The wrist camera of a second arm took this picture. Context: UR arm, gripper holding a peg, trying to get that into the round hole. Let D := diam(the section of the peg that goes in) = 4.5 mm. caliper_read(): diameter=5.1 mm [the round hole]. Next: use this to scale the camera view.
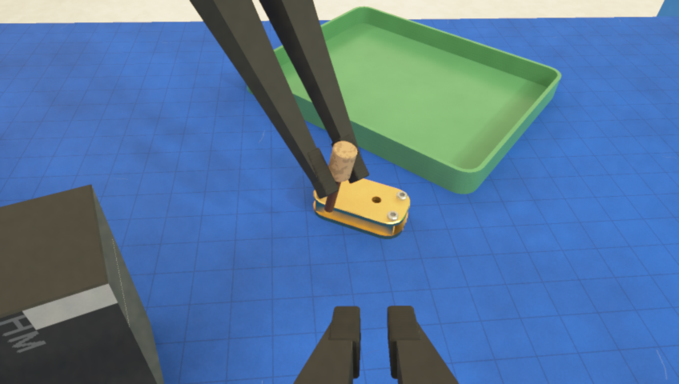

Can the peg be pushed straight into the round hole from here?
No. Tilt the peg's rear end 9° left and 3° to the far side, pivoting on its lower end. Shift the peg 22.9 mm right and 18.6 mm to the far side. Then push it straight in.
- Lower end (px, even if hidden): (328,209)
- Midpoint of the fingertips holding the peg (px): (344,187)
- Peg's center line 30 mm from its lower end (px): (341,164)
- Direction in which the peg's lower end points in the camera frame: [-0.18, 0.67, 0.72]

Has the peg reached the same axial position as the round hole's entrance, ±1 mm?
No
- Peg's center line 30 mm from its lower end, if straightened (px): (330,160)
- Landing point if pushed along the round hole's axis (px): (328,222)
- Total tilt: 9°
